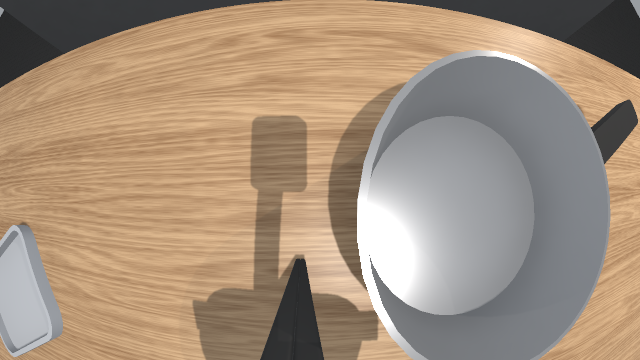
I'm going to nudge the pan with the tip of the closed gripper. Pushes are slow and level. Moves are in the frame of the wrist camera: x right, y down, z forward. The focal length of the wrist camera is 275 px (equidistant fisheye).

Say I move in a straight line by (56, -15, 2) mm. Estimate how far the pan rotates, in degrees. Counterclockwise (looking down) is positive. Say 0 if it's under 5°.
0

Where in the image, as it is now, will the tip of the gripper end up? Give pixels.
(392, 234)

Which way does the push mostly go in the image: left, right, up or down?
right

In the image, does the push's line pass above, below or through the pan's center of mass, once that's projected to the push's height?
Through it

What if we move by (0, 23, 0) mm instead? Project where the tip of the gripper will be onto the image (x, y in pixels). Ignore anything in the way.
(301, 296)
